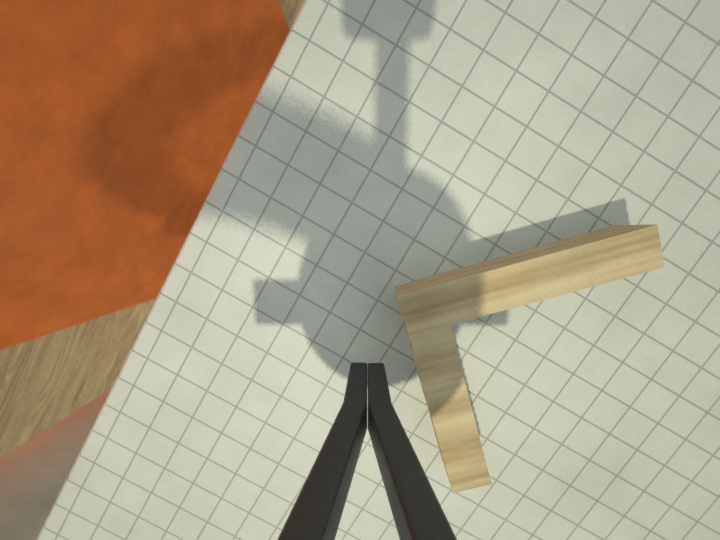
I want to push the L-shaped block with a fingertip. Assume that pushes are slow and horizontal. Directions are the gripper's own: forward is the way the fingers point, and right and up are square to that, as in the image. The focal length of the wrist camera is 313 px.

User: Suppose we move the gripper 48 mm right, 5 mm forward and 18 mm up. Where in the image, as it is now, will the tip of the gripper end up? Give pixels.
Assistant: (466, 341)

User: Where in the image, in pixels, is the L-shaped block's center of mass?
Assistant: (485, 330)

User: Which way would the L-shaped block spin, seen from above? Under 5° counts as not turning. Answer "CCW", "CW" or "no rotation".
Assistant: no rotation
